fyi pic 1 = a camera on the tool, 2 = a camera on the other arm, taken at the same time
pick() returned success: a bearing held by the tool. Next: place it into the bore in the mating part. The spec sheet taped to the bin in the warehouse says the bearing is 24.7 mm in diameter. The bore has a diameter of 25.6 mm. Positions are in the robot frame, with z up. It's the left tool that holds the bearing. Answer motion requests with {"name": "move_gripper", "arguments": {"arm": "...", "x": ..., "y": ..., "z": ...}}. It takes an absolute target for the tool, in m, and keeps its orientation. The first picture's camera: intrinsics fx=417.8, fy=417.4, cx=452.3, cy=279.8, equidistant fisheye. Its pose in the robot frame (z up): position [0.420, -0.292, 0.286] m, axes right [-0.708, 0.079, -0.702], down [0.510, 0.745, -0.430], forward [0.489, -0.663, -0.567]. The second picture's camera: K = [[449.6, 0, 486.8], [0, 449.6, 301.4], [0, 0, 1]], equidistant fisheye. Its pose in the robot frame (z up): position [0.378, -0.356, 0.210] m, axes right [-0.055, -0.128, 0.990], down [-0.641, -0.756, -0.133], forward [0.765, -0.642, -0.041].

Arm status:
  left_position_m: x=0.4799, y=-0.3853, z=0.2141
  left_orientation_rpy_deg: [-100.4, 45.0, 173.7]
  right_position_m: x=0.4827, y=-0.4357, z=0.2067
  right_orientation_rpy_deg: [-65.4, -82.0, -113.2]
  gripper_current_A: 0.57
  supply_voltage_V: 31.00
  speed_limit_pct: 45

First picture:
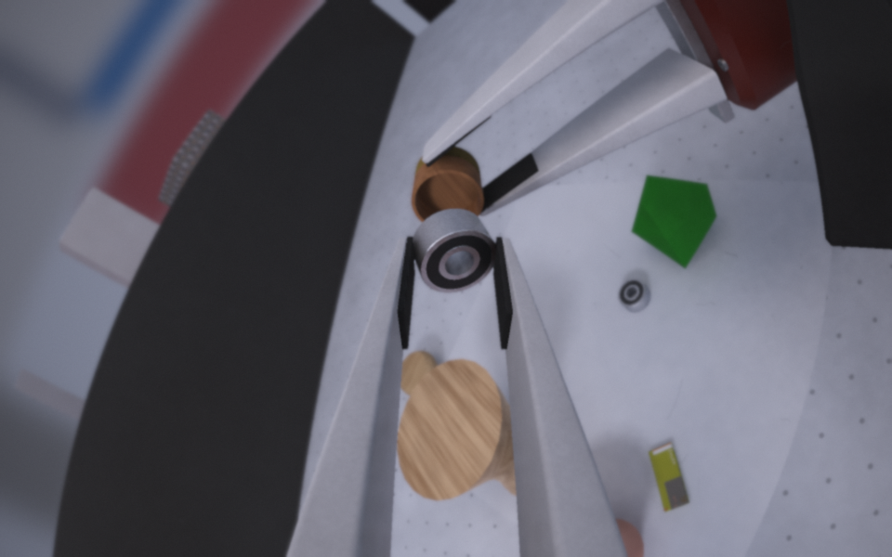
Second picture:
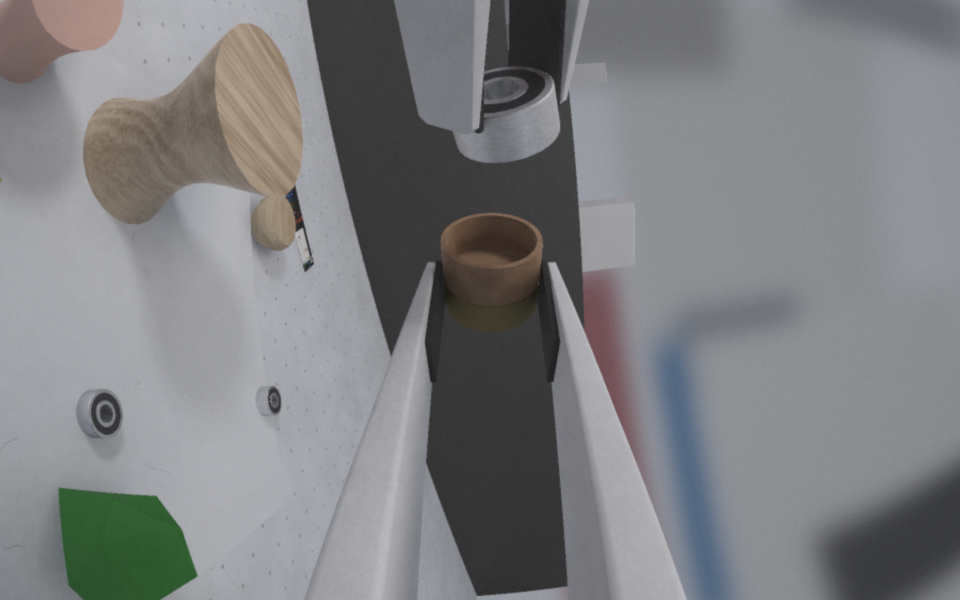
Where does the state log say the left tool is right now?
x=0.4799, y=-0.3853, z=0.2141

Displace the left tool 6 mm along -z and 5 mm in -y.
{"name": "move_gripper", "arguments": {"arm": "left", "x": 0.4799, "y": -0.3903, "z": 0.2081}}
